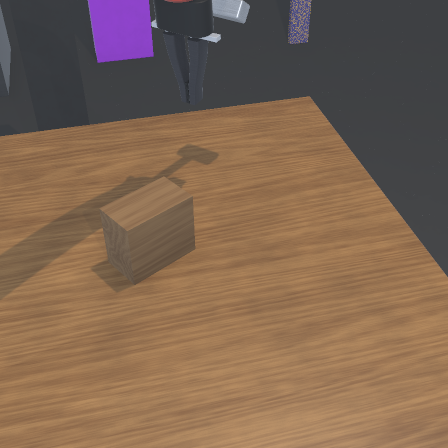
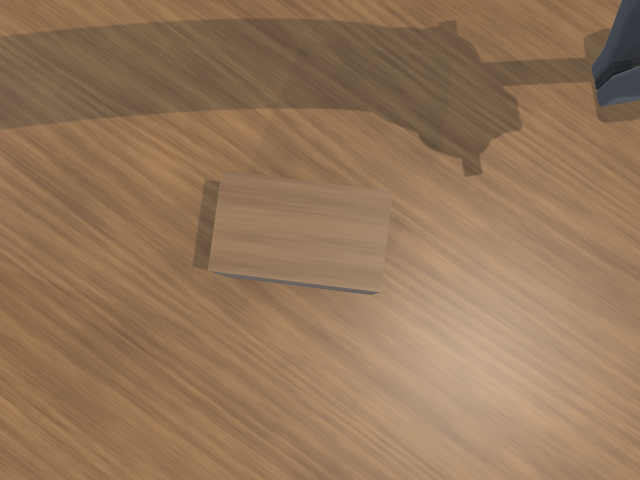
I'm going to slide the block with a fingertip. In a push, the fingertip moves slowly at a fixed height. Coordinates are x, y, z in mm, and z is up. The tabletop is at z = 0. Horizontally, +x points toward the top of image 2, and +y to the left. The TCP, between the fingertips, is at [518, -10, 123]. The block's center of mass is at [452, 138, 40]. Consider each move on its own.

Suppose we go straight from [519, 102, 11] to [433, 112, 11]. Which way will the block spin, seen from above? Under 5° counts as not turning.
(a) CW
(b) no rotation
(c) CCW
a

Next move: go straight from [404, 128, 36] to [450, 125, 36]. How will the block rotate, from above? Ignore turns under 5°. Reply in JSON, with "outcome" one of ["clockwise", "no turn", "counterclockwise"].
{"outcome": "counterclockwise"}
